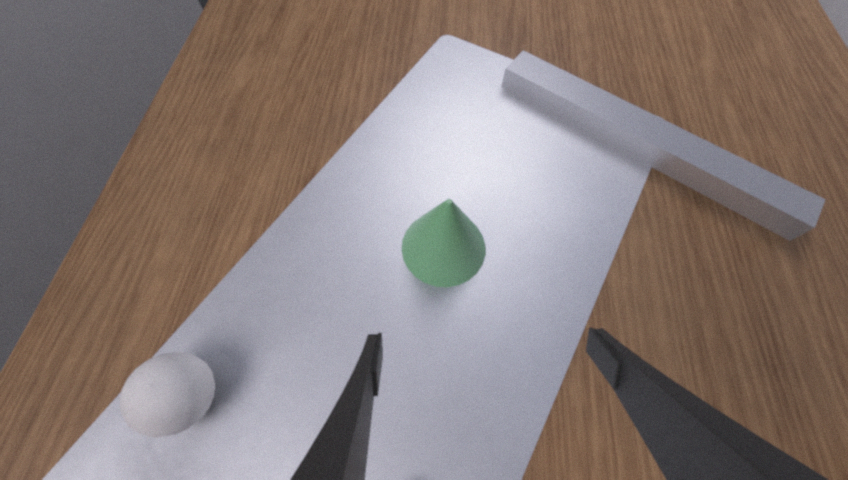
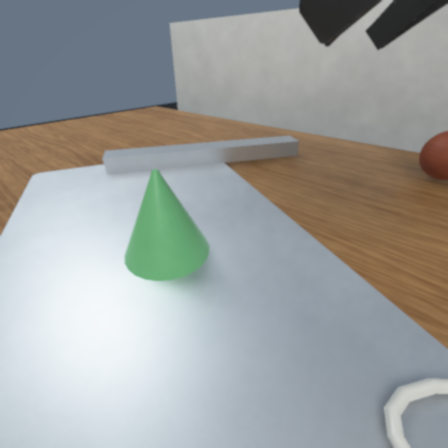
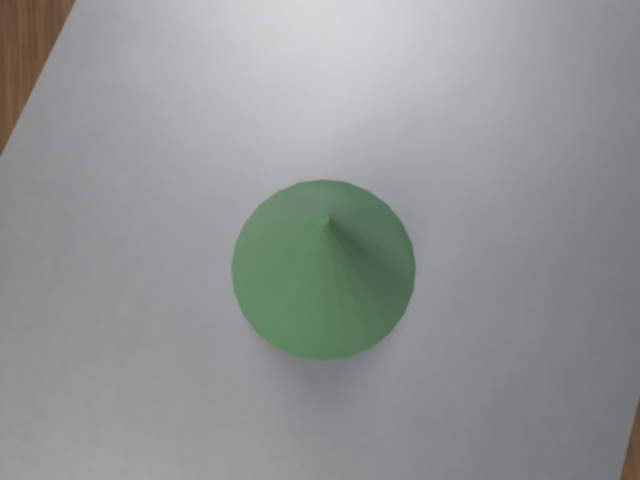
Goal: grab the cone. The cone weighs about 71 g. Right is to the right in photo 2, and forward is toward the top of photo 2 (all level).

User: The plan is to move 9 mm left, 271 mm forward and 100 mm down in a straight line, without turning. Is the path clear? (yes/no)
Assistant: yes
